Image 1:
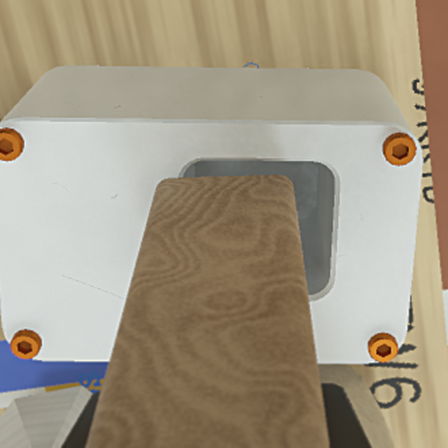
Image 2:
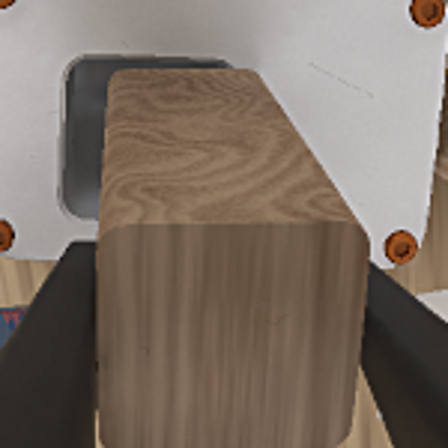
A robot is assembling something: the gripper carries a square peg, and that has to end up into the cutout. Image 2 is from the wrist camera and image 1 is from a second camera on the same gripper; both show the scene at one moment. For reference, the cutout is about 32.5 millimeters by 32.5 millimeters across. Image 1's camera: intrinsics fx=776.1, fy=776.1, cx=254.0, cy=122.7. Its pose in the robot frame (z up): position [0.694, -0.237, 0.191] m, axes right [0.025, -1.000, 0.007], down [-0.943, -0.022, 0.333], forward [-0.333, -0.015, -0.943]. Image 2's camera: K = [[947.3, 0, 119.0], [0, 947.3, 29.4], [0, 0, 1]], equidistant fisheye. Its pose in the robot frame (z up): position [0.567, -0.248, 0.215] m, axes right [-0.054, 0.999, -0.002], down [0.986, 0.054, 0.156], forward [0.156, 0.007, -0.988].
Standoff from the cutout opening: 1.5 mm
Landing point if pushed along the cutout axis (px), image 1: (226, 235)
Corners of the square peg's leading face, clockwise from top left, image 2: (108, 69), (263, 68), (258, 215), (108, 216)
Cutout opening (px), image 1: (258, 232)
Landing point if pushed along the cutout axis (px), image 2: (184, 141)
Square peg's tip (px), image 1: (226, 238)
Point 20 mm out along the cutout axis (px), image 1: (259, 280)
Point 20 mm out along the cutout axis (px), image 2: (152, 176)
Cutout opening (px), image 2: (149, 144)
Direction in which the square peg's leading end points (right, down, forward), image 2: [0.00, -0.16, 0.99]
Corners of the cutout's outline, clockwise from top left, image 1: (181, 161), (336, 163), (329, 298), (183, 296)

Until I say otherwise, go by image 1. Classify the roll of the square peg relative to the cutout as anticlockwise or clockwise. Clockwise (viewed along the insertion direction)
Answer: Anticlockwise

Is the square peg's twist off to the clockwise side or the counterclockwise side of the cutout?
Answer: counterclockwise
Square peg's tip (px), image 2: (185, 144)

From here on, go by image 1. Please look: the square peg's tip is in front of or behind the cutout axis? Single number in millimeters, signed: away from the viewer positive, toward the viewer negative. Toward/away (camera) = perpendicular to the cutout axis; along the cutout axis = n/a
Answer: +0.8

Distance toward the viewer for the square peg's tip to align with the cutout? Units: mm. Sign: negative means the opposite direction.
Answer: +0.8
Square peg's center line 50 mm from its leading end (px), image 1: (218, 392)

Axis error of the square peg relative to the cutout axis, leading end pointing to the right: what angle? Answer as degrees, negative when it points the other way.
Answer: -0.1

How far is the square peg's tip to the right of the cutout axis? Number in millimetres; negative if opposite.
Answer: -6.7

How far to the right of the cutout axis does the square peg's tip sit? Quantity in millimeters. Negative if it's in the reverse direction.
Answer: -6.7
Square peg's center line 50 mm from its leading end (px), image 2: (207, 242)
